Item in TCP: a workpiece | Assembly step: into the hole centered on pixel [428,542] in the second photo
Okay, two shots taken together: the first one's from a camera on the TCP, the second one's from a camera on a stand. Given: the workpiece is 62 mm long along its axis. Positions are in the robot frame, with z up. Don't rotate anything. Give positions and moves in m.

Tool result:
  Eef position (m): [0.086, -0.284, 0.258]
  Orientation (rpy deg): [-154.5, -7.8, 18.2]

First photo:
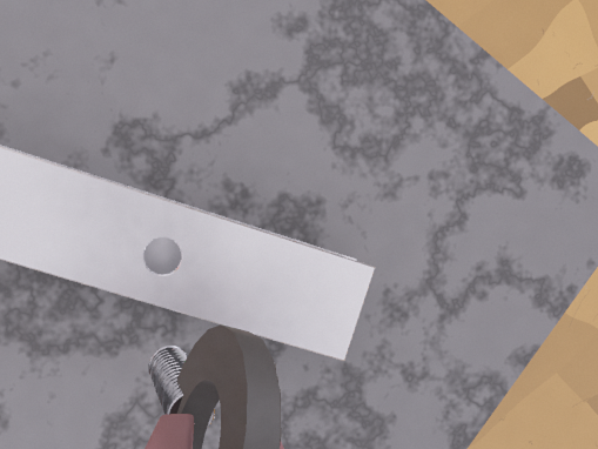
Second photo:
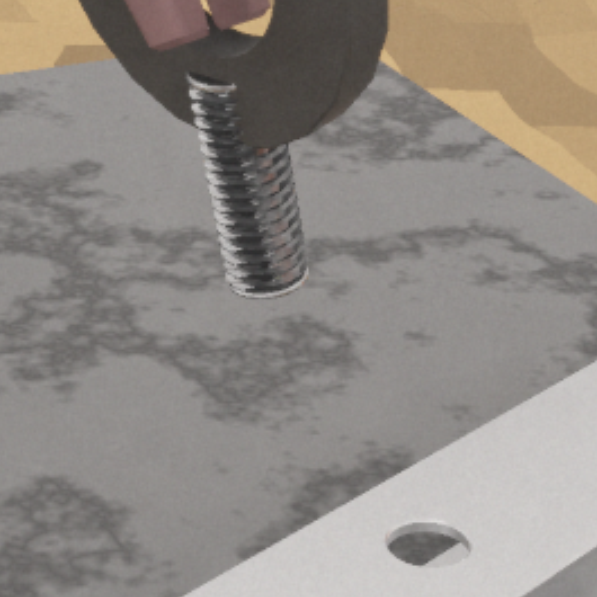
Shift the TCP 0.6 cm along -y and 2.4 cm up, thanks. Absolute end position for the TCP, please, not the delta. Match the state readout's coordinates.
[0.086, -0.290, 0.282]
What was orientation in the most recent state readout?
[-154.5, -7.8, 18.2]
